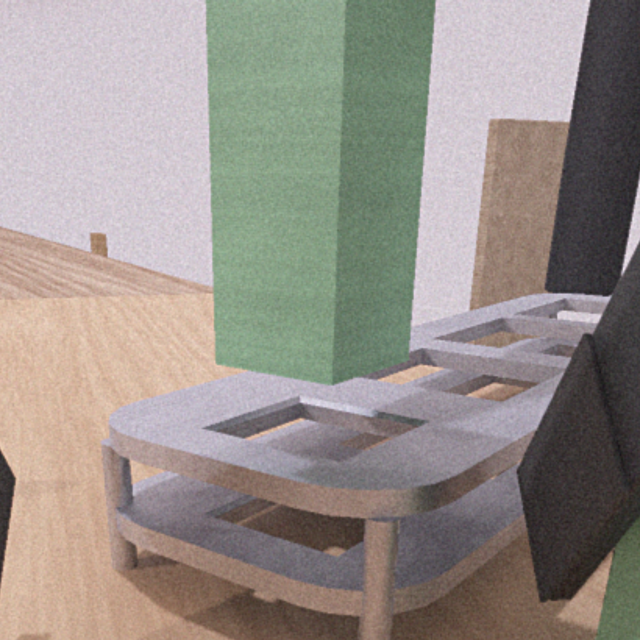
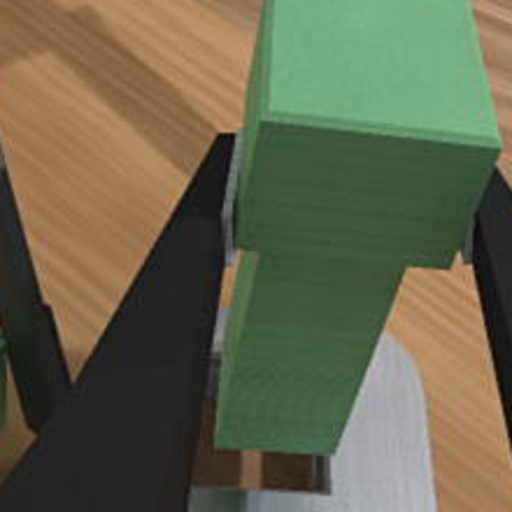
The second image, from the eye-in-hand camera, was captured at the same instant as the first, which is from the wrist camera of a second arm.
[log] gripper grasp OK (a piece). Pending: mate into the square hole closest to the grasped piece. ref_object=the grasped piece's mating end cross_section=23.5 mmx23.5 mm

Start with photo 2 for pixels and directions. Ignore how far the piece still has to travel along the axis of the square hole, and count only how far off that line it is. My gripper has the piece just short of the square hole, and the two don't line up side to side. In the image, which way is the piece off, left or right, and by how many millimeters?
Right, 1.3 mm
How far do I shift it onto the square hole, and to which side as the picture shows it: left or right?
1.3 mm to the left
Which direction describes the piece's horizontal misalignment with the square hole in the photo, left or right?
Right
